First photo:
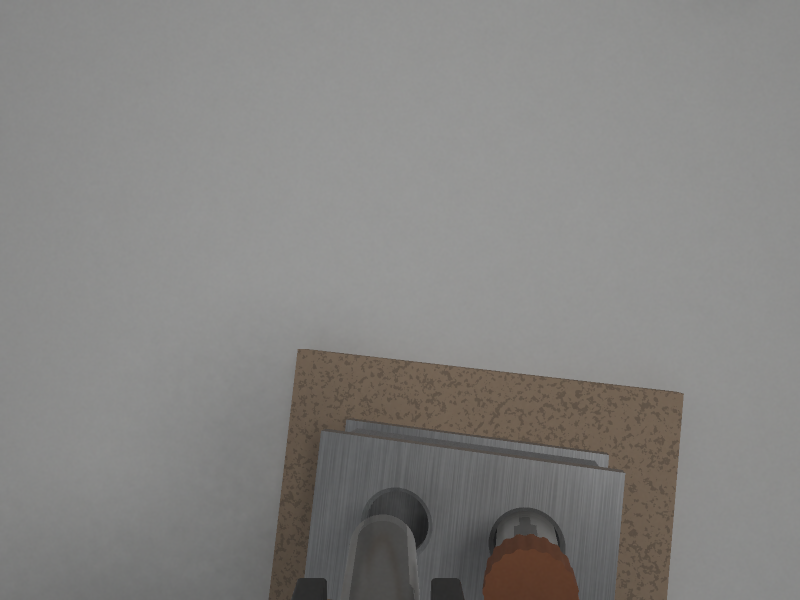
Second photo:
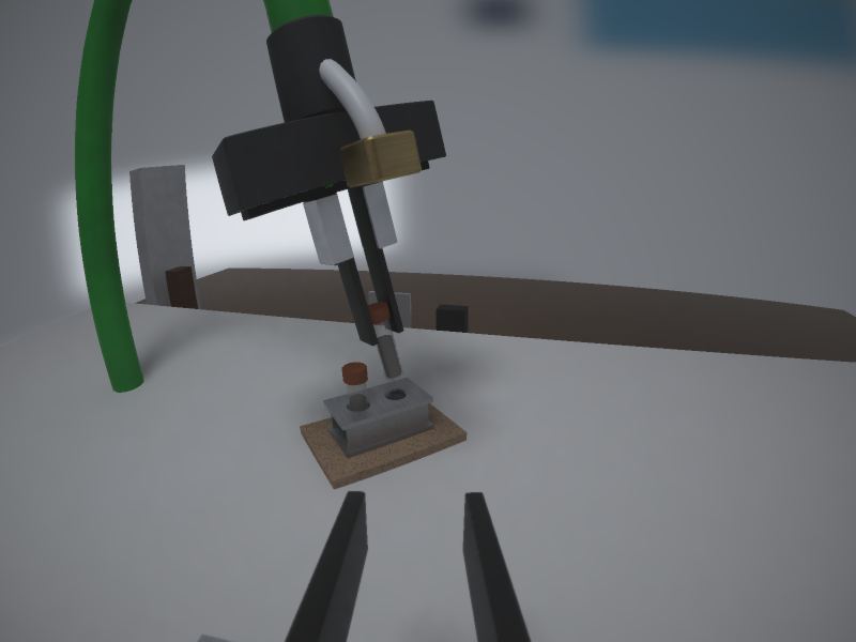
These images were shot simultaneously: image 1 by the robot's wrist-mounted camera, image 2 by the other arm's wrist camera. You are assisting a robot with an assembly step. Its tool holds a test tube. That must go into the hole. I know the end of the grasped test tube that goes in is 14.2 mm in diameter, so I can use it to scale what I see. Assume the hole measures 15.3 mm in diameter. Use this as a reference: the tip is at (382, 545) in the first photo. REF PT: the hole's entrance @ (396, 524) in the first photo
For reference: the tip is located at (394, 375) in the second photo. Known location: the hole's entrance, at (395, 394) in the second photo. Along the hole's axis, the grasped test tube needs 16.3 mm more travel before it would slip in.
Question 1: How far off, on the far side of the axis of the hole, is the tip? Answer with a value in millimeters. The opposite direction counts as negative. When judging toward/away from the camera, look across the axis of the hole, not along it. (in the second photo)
0.0
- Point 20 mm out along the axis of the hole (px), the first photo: (379, 550)
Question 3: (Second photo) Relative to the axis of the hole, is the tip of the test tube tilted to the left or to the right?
Right
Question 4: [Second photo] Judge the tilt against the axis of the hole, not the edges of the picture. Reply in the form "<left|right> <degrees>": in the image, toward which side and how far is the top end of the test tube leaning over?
left 11.8
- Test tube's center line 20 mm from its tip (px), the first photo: (380, 589)
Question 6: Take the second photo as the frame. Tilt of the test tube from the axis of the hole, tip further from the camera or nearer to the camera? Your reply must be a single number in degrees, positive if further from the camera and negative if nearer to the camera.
1.0
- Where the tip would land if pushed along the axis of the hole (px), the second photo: (395, 394)
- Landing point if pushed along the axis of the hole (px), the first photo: (396, 524)
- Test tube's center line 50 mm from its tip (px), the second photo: (376, 313)
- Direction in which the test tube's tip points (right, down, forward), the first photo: [-0.01, -0.02, 1.00]
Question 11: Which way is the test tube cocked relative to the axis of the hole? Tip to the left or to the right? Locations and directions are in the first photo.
Left
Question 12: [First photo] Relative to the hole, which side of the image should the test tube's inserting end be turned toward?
Right
